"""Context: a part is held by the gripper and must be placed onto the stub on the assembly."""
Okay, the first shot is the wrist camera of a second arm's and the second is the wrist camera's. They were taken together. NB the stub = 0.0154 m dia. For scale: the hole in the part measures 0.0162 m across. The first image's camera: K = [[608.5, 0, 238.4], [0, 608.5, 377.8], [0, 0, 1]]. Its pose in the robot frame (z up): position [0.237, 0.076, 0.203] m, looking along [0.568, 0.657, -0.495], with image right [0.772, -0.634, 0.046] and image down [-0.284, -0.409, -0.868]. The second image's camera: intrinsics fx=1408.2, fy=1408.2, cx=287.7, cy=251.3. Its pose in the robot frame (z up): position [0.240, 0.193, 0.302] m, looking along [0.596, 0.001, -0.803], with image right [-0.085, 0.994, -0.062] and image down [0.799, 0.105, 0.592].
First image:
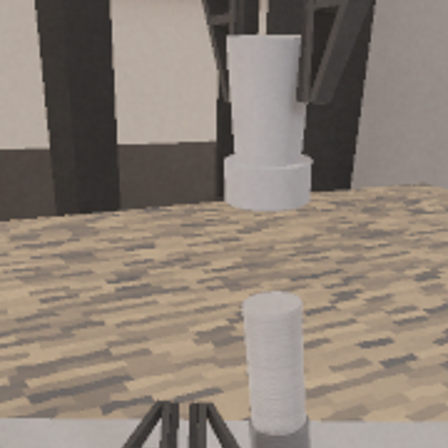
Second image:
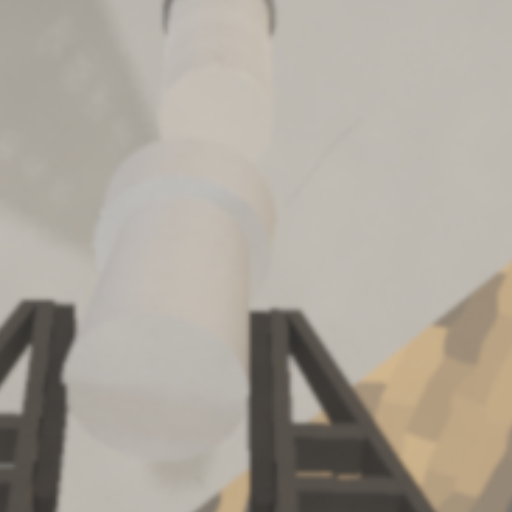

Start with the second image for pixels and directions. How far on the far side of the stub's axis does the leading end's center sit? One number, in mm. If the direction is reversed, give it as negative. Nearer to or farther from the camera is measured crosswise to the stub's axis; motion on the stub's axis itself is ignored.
-1.9
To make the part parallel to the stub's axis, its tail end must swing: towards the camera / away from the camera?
Towards
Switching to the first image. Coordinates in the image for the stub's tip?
(271, 302)
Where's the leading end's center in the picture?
(267, 199)
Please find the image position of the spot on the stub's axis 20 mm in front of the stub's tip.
(267, 225)
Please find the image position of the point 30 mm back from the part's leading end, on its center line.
(269, 53)
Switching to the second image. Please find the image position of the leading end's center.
(190, 210)
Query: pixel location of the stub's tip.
(215, 123)
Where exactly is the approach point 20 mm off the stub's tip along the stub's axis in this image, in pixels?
(213, 196)
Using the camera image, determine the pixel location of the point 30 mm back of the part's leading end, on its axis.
(159, 370)
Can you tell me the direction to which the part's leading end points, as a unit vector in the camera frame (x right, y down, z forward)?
[0.05, -0.54, 0.84]
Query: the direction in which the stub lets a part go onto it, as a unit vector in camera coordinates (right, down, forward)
[-0.03, -0.52, 0.85]
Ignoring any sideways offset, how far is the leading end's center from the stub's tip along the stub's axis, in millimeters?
27.0 mm
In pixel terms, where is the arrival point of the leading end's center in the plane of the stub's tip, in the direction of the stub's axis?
(196, 109)
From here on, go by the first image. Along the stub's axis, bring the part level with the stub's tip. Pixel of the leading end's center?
(273, 307)
